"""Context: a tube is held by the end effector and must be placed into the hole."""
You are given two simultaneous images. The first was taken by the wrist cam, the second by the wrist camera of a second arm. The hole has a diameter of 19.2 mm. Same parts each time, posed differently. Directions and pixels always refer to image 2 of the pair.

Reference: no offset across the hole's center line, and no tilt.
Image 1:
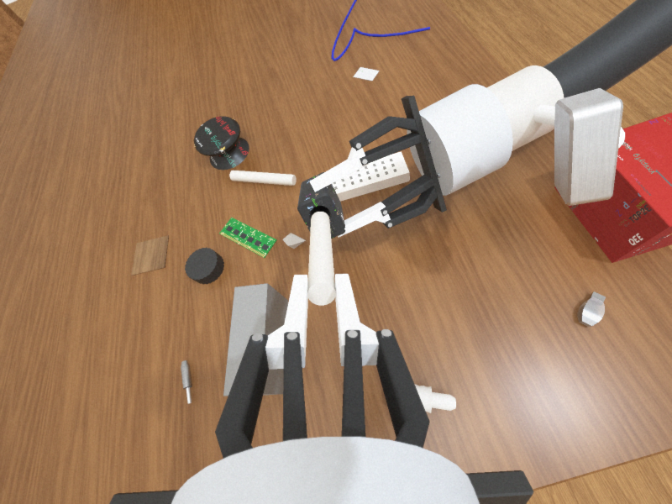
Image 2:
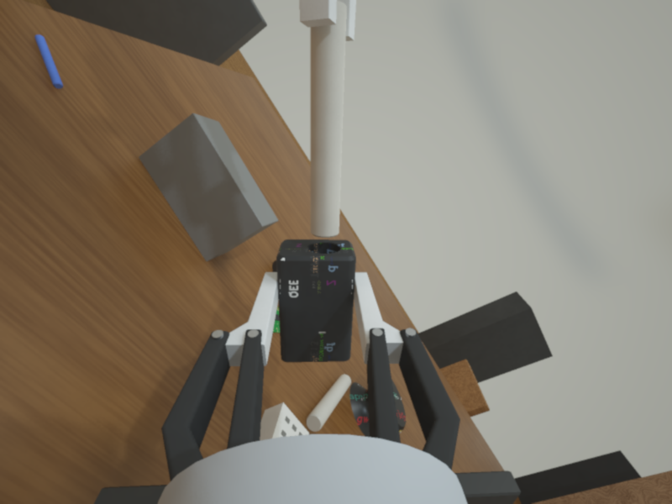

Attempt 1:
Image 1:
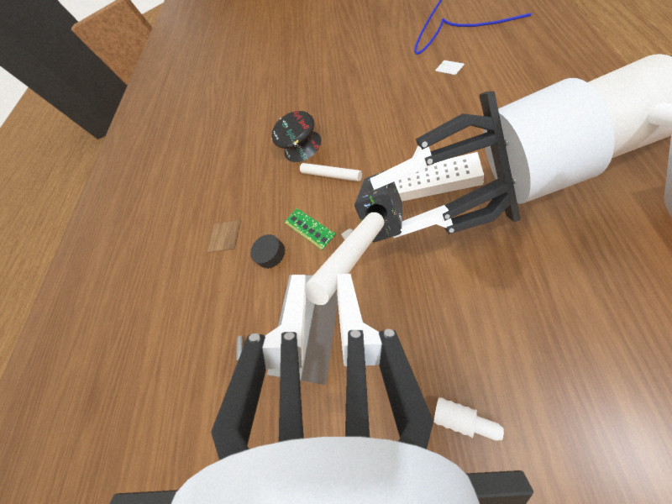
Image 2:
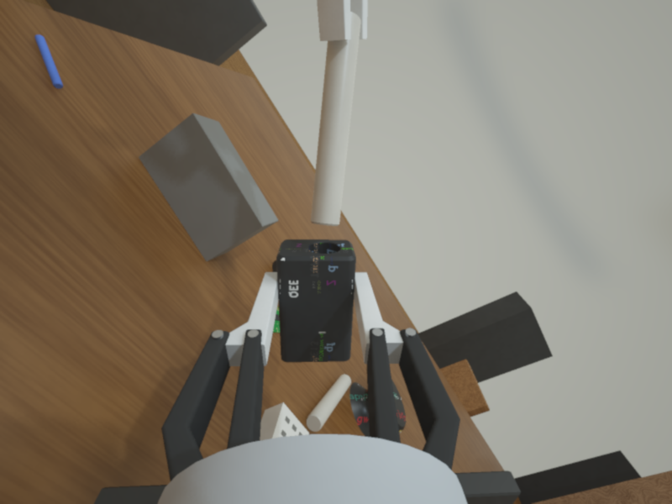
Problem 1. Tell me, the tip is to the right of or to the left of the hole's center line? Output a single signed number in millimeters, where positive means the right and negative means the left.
0.0
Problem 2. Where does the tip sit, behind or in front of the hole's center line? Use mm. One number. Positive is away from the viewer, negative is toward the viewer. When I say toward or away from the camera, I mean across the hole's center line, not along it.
0.0
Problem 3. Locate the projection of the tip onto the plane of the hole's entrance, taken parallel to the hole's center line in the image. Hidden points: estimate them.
[324, 247]
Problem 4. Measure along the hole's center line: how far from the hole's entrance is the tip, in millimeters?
13.9 mm

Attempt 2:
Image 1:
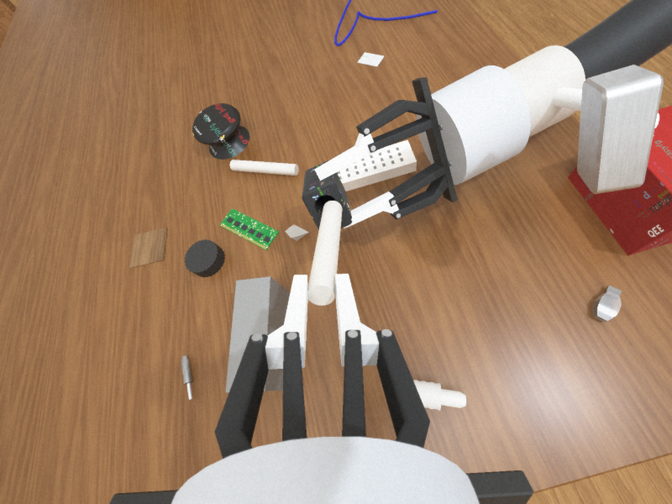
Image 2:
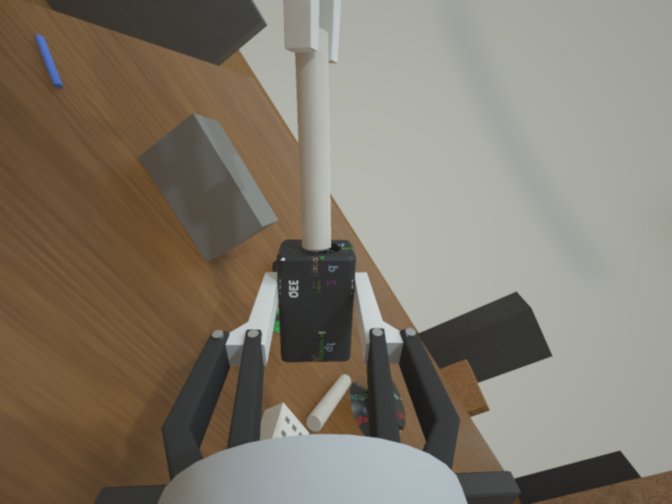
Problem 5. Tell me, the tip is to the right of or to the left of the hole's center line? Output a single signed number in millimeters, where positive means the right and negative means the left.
-4.5
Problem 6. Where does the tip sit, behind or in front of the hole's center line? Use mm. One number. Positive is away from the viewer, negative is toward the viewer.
-4.5
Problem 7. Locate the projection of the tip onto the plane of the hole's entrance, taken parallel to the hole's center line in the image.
[316, 250]
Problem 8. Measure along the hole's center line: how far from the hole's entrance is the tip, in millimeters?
1.2 mm

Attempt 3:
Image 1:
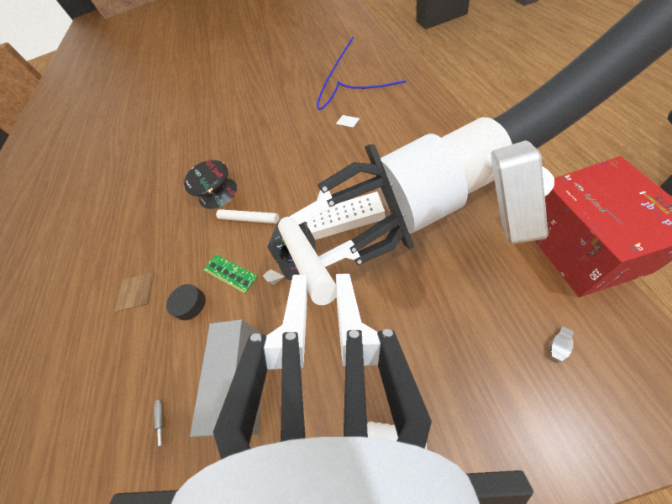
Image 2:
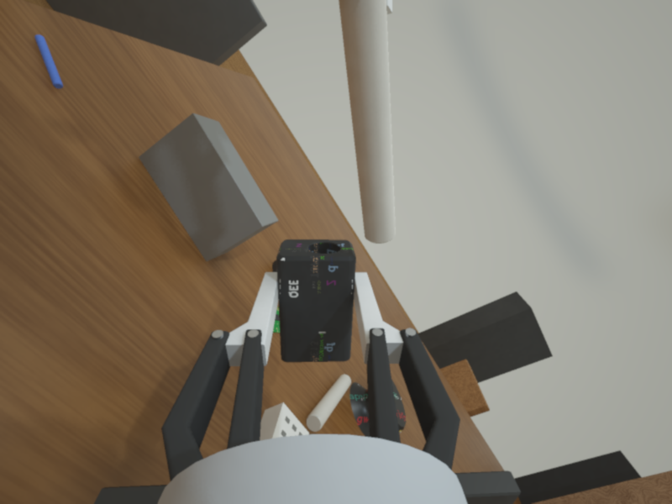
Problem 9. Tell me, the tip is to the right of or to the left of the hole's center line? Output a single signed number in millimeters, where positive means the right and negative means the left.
30.6
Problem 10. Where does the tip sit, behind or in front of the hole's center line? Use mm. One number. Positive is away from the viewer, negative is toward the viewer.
-11.2
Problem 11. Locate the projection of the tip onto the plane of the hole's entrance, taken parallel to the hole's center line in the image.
[378, 257]
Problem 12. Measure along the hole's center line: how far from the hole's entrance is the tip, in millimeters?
12.3 mm
